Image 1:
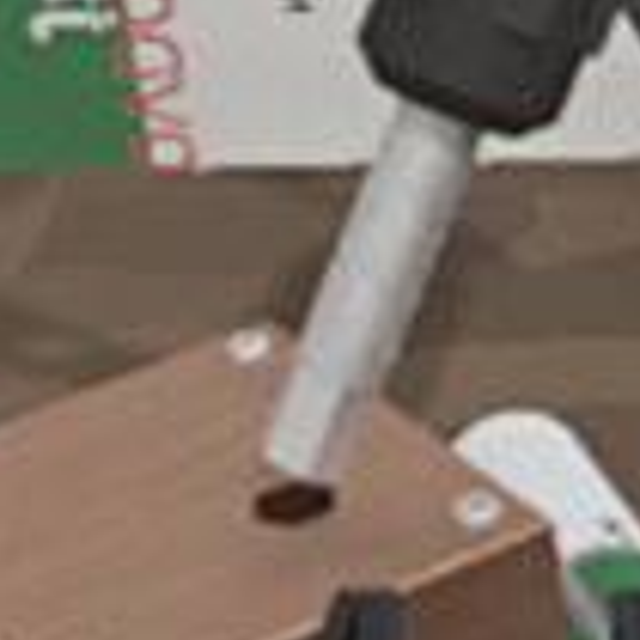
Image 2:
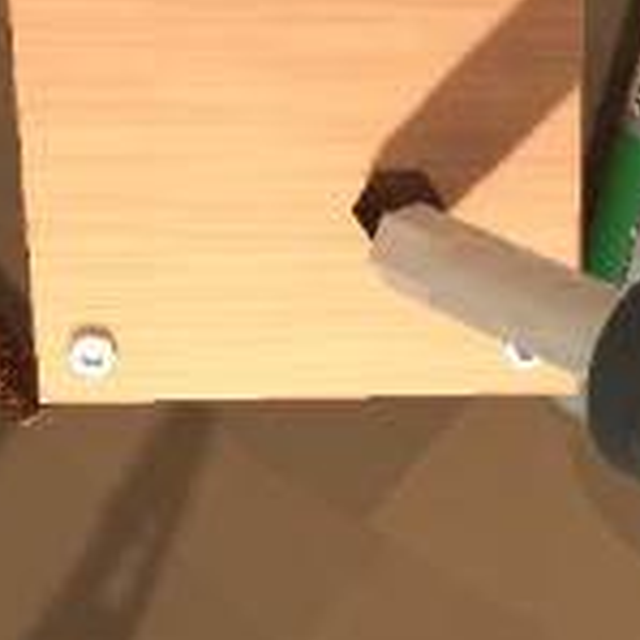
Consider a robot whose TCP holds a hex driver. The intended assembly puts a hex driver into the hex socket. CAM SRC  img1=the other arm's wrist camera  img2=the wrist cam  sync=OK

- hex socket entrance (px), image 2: (399, 209)
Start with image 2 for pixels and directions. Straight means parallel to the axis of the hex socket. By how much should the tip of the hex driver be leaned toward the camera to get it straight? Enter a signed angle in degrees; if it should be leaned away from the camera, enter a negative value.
-4°
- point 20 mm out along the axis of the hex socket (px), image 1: (267, 326)
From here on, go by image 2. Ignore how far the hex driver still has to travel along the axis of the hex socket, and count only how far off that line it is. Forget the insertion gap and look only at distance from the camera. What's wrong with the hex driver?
Too far from the camera.
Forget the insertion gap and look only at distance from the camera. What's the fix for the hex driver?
Move it toward the camera.
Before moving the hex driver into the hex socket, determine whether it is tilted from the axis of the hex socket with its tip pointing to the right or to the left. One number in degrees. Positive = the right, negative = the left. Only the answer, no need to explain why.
-34
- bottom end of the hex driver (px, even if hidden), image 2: (402, 244)
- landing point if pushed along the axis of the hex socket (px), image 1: (303, 511)
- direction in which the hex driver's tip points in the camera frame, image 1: [-0.37, 0.89, 0.25]
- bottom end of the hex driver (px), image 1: (297, 469)
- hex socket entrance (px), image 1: (293, 503)
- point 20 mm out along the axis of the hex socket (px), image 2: (407, 279)
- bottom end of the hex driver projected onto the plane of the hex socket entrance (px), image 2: (400, 228)
